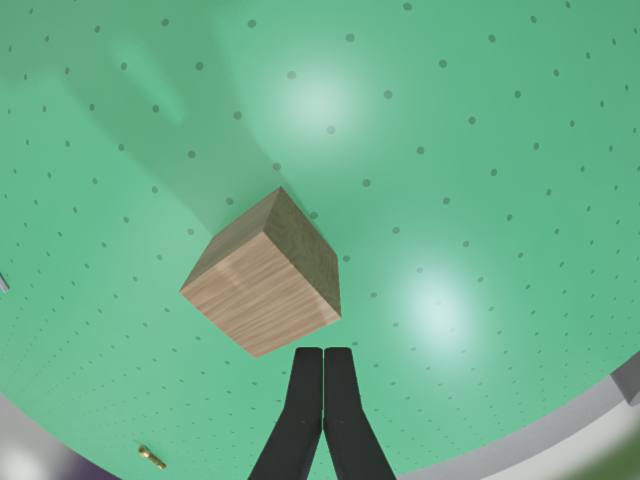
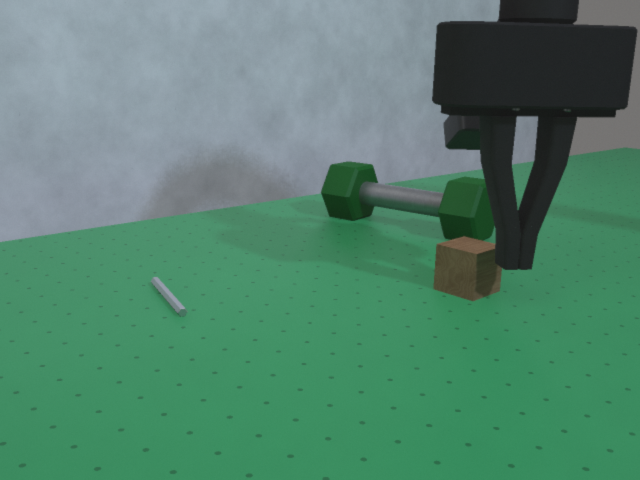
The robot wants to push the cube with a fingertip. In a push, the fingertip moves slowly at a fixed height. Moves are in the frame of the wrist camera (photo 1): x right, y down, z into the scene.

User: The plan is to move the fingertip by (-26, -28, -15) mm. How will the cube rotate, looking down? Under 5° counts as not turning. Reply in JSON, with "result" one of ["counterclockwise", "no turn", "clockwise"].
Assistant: {"result": "clockwise"}

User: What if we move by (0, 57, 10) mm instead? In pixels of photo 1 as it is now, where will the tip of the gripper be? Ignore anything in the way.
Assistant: (322, 460)

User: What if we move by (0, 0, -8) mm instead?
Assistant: (323, 372)

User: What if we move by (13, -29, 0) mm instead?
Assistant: (361, 286)

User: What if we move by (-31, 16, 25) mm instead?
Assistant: (256, 371)

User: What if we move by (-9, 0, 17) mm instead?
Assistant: (302, 348)

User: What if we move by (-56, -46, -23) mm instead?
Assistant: (142, 239)

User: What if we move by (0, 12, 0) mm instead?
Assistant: (323, 392)
